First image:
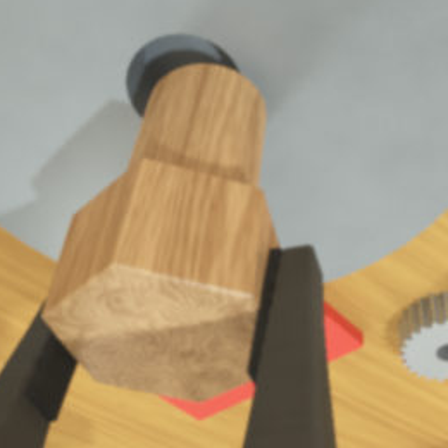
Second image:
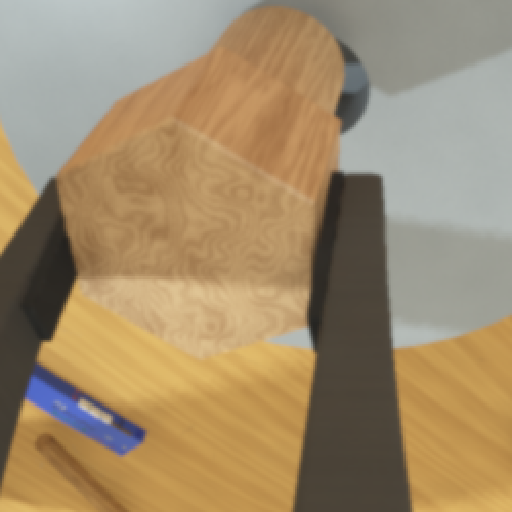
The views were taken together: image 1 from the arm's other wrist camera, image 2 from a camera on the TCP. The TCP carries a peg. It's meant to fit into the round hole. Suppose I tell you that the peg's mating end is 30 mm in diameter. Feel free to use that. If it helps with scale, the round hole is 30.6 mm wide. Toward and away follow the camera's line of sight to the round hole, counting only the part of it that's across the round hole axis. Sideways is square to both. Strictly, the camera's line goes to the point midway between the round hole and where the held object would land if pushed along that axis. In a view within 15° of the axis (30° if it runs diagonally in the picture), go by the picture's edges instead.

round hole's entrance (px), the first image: [183, 88]
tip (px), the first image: [207, 113]
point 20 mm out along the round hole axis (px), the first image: [165, 132]
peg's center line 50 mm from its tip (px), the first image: [175, 268]
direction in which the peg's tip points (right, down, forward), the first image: [-0.05, -0.80, 0.60]
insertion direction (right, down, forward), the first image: [-0.02, -0.74, 0.68]
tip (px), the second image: [278, 69]
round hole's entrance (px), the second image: [304, 88]
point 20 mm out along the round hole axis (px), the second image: [288, 136]
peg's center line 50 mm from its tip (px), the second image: [216, 189]
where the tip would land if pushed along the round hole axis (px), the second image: [281, 62]
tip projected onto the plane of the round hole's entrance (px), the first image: [209, 106]

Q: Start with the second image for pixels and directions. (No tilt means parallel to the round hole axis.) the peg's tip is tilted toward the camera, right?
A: no

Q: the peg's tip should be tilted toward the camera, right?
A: yes

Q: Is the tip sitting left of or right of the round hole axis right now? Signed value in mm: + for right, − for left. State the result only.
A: -7

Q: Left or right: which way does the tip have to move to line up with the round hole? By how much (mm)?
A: right, 7 mm

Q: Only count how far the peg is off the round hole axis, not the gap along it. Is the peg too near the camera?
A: Yes

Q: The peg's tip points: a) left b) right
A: b

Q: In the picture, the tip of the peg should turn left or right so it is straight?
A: left
